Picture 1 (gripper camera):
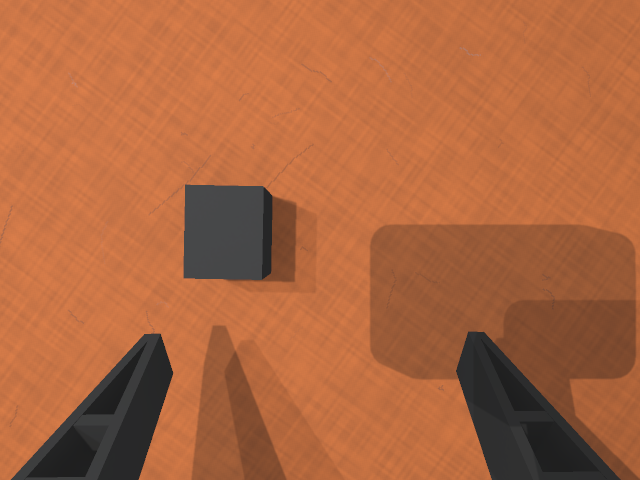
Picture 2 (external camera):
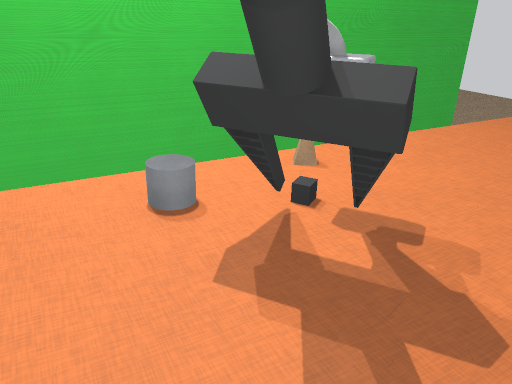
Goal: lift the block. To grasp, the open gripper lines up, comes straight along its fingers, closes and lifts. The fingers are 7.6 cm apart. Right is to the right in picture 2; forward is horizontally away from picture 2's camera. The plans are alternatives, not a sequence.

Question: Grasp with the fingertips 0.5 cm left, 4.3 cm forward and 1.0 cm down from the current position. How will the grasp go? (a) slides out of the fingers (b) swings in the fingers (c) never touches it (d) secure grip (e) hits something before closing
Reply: d

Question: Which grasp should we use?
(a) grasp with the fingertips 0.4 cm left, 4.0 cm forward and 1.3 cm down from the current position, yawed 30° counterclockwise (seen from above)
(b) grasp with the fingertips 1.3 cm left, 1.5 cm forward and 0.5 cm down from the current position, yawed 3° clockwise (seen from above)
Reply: (a)

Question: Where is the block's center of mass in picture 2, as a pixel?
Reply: [304, 190]

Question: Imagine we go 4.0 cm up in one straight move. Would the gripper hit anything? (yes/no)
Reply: no

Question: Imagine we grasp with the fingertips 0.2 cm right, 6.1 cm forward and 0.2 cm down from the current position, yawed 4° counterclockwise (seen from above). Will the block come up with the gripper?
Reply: No.

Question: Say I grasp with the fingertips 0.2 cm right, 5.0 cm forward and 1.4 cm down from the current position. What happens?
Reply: It's held firmly, and lifts cleanly.
